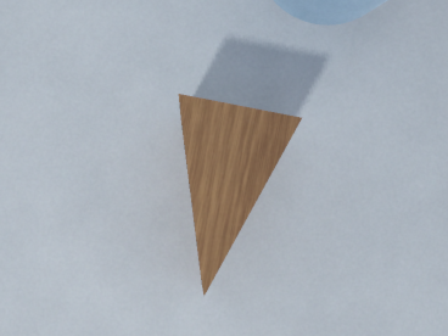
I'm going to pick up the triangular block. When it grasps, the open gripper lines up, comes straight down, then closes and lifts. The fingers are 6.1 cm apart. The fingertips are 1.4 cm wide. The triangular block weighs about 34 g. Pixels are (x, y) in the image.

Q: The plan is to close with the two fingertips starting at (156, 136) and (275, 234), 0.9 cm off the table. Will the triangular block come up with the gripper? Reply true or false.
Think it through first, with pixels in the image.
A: Way in: clear.
The fingers overlap it by 3.1 cm from their tips.
Width at the pads: 3.6 cm
Once gripped, the pads press on it about 20° from head-on.
Weight: about 34 g
Center of mass: (225, 173), 0.5 cm horizontally from the middle of where it's gripped
The pads can hold that.
Answer: true
